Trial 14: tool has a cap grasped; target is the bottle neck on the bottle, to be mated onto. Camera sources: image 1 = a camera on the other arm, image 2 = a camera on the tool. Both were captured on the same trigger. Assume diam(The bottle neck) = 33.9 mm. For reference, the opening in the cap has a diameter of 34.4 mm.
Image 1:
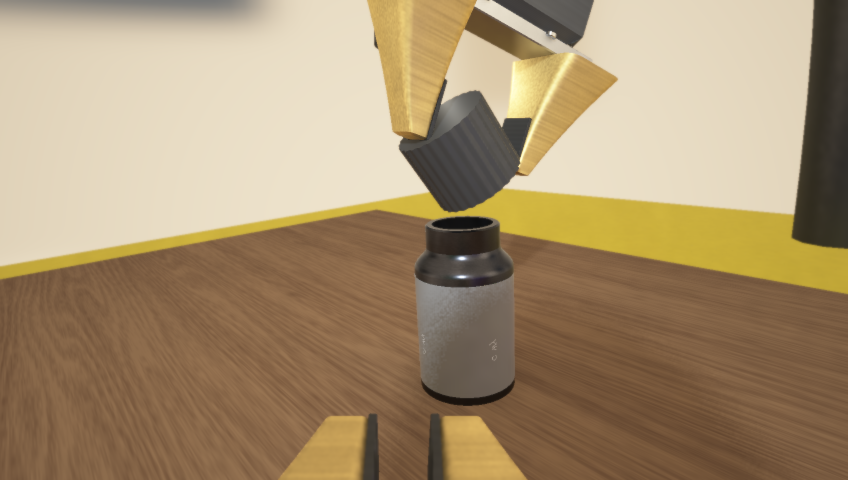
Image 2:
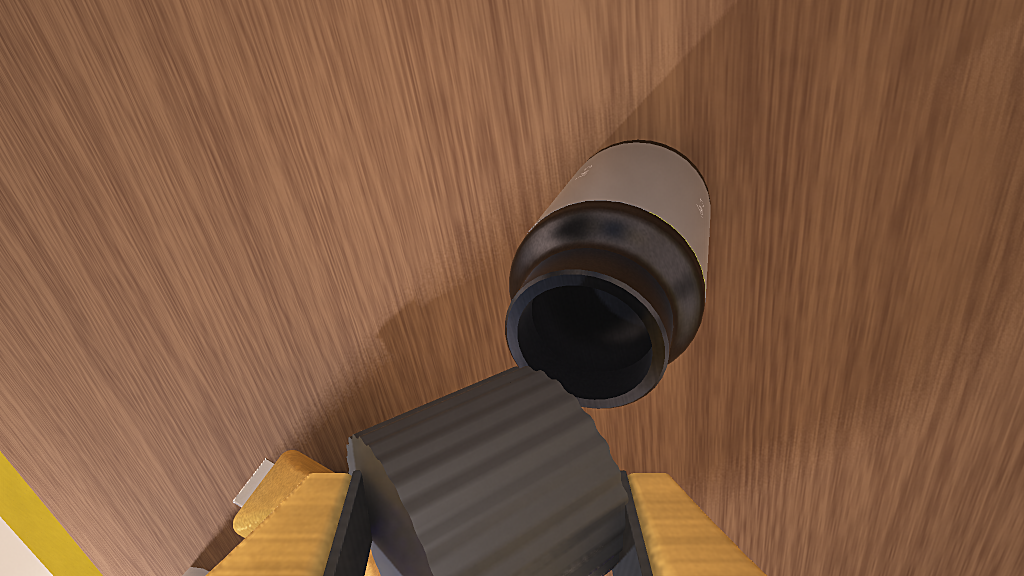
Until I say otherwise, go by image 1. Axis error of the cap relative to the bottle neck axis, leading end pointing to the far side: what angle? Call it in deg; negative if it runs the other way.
20

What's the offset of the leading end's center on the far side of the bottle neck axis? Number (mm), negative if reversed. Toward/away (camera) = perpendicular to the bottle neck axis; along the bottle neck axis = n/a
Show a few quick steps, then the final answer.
Image 1: leading end at (478, 181), bottle neck at (462, 222)
Image 2: leading end at (552, 465), bottle neck at (581, 345)
Let g be the gap along the axis, d the offset away from image 1's camera, and s the offset to the right in image 1
s ≈ 7.8 mm
In image 1 it looks 17.0 mm out along the axis: 0.98 g + 0.21 d = 17.0
In image 2 it looks 22.4 mm out along the axis: 0.61 g - 0.73 d + 0.3 s = 22.4
Solving: g = 19.7 mm, d = -11.0 mm
Answer: -11.0

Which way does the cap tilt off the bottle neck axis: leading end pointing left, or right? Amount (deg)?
Right, 29°
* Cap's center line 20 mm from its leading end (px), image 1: (453, 143)
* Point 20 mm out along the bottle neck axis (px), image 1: (460, 178)
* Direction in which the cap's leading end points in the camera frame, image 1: [0.55, 0.71, 0.43]
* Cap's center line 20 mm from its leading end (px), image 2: (458, 518)
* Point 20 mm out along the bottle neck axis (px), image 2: (555, 412)
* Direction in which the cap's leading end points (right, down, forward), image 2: [0.81, -0.26, 0.53]
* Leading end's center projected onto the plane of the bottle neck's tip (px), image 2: (577, 396)
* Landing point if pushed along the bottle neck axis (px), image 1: (480, 227)
